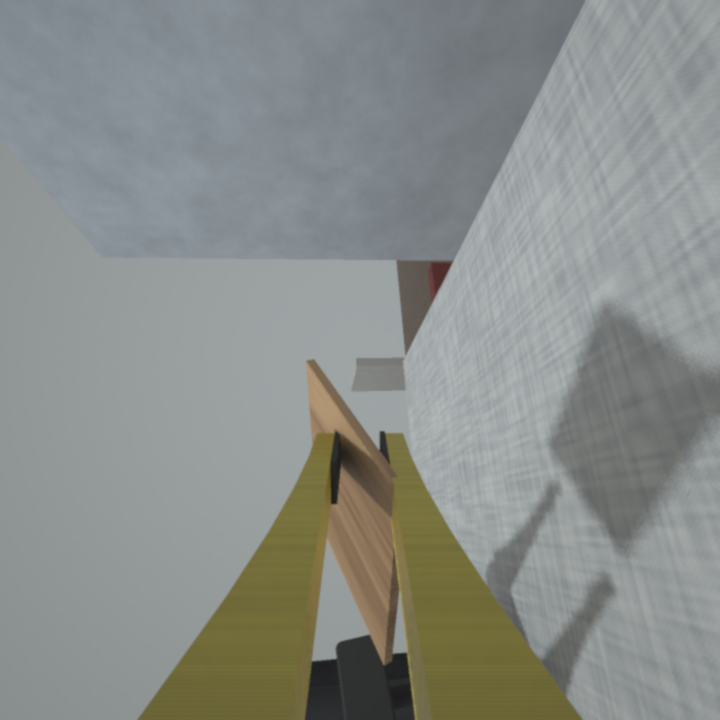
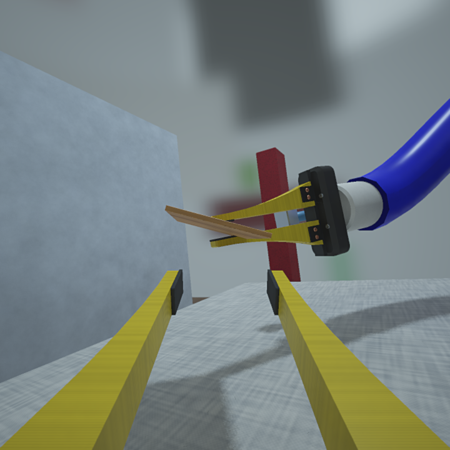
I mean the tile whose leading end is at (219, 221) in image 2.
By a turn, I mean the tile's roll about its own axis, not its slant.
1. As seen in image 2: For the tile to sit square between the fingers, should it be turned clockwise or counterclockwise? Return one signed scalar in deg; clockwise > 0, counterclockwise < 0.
-26
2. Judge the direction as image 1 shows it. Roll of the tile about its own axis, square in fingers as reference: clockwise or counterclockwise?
Counterclockwise
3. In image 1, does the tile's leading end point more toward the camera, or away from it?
Away
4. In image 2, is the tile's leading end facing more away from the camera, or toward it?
Toward
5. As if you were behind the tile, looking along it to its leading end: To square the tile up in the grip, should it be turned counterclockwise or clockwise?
Clockwise
